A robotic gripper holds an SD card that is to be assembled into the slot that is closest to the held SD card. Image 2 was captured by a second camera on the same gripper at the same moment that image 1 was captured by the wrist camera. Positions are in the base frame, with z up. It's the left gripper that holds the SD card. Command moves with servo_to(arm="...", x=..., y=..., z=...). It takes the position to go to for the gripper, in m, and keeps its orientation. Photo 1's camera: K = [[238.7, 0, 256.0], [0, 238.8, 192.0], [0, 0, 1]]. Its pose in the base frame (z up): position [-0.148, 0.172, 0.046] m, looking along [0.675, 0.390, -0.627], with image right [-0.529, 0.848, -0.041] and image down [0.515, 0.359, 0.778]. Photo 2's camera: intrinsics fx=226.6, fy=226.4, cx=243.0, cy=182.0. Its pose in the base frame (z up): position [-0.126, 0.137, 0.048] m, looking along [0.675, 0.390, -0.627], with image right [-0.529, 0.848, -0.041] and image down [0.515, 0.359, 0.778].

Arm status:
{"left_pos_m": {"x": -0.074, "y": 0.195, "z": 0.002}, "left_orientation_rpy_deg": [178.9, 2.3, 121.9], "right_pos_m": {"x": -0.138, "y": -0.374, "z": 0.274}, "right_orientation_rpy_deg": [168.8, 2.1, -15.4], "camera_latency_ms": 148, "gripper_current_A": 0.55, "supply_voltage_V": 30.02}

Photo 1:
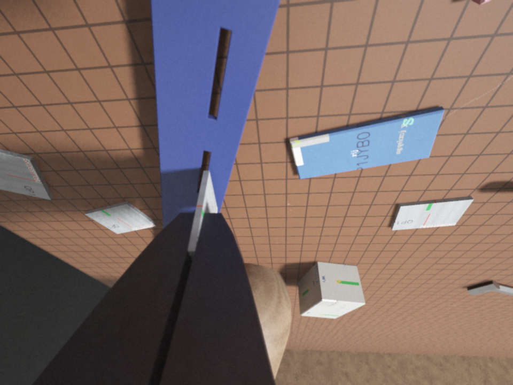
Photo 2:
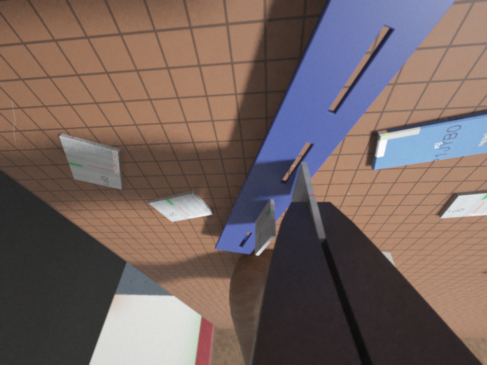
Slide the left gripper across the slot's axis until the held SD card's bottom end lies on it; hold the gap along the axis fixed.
servo_to(arm="left", x=-0.079, y=0.189, z=0.002)
